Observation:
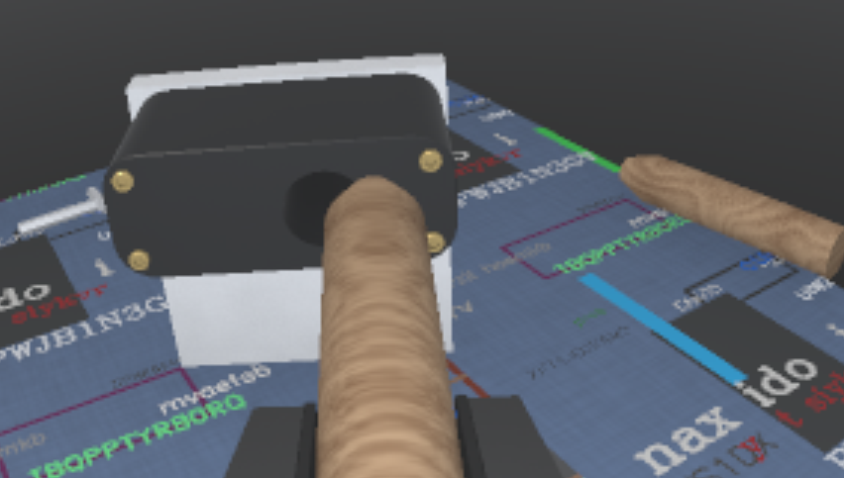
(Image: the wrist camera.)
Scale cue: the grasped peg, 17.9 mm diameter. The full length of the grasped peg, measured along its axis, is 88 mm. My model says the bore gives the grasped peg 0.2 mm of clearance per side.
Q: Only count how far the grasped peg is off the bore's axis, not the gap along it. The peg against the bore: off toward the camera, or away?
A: toward the camera

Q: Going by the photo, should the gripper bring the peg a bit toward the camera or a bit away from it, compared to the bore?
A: A bit away from the camera, 13.6 mm.

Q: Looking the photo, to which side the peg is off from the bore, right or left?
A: Right

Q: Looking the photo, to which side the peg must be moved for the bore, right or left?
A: Left

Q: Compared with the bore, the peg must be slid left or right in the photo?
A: Left
